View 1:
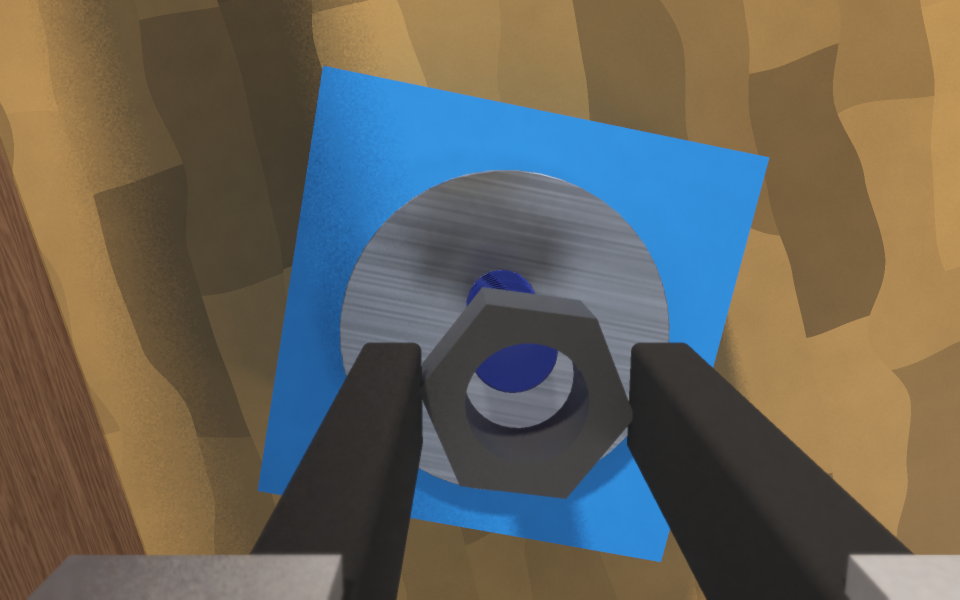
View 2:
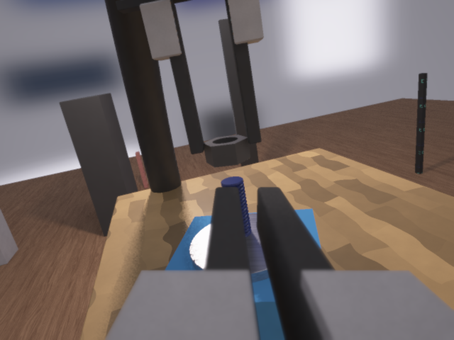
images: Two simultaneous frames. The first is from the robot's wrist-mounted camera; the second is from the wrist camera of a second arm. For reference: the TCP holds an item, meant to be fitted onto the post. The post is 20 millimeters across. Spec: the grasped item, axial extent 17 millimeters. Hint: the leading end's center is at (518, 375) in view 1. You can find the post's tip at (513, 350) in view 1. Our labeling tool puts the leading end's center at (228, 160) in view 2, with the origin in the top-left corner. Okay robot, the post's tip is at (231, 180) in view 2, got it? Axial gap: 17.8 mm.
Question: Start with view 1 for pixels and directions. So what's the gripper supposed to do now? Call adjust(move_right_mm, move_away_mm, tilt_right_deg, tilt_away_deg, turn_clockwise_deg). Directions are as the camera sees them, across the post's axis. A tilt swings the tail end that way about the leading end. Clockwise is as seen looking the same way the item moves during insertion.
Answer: adjust(0.2, 0.0, -1, 0, 0)

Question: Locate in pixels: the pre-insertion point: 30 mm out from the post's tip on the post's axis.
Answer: (524, 395)

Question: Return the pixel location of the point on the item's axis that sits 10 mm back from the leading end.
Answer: (523, 391)

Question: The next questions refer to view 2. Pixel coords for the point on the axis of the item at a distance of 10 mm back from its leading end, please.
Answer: (226, 148)

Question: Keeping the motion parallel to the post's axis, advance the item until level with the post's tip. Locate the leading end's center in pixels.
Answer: (231, 180)

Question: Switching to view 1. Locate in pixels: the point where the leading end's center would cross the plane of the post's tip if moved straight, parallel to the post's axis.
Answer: (512, 351)
